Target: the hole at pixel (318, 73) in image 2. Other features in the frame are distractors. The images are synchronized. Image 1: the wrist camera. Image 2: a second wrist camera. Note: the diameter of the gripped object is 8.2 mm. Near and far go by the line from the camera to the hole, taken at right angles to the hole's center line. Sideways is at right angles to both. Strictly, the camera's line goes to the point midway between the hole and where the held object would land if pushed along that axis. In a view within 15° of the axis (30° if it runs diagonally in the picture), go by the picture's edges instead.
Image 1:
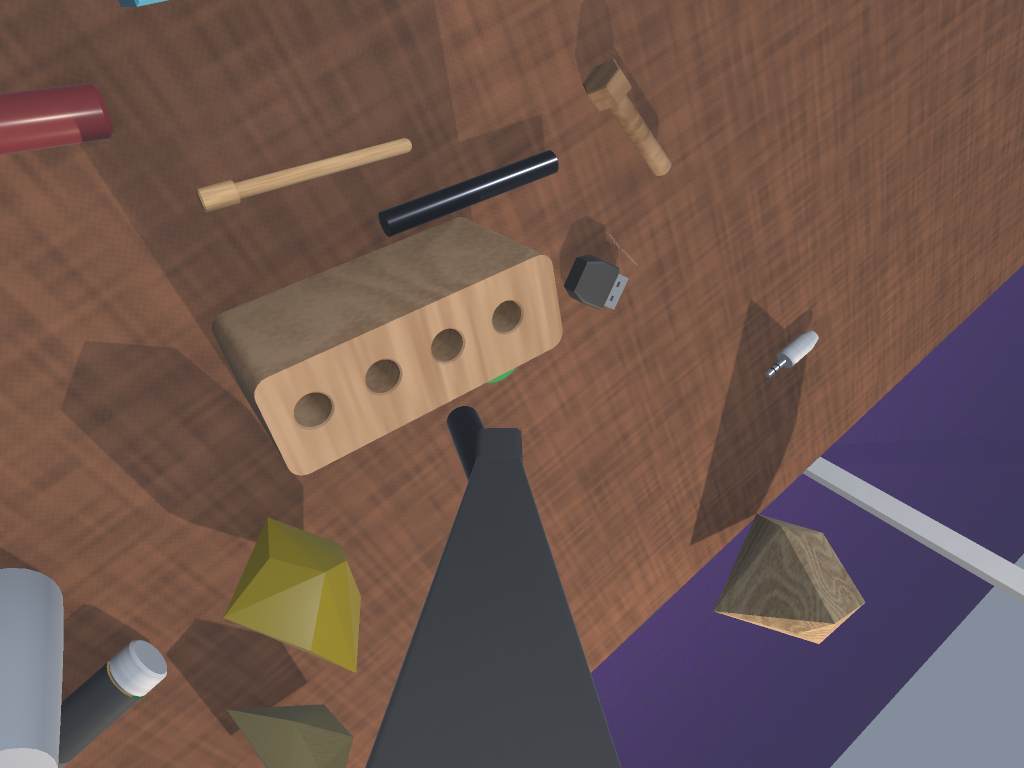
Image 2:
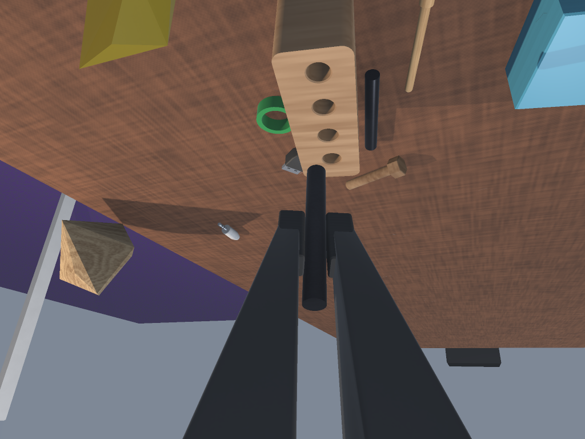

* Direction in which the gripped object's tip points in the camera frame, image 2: [0.05, -0.75, 0.66]
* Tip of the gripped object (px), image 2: [316, 171]
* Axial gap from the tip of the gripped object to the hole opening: 28.3 mm
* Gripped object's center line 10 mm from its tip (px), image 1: [471, 441]
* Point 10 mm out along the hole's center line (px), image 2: [317, 92]
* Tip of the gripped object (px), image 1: [462, 420]
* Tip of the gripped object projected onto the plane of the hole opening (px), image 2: [317, 120]
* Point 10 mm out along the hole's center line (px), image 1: [326, 428]
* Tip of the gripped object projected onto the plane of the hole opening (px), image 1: [413, 375]
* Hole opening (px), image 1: [313, 410]
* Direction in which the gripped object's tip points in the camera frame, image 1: [-0.28, -0.47, 0.84]
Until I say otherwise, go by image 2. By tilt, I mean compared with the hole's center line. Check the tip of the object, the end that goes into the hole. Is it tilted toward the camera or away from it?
Away from it
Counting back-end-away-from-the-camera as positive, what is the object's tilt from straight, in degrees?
-17 degrees
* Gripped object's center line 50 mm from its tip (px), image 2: [314, 265]
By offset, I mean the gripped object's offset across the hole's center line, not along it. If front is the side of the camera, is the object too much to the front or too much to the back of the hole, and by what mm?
Too much to the back, 29.0 mm.
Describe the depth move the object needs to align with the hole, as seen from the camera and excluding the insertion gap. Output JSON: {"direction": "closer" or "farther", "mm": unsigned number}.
{"direction": "closer", "mm": 29.0}
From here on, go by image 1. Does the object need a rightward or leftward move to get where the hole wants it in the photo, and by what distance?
Leftward, 26.1 mm
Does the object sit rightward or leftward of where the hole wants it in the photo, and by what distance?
Rightward, 26.1 mm
